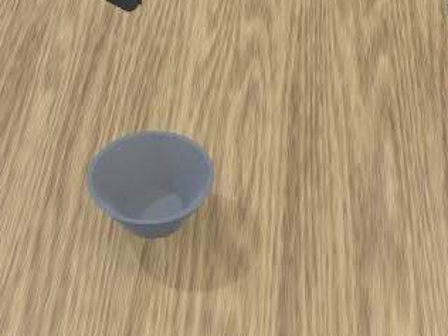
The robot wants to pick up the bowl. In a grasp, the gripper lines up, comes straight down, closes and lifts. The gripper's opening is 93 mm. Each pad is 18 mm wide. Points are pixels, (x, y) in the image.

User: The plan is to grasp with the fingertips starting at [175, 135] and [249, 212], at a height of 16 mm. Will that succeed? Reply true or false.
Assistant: false
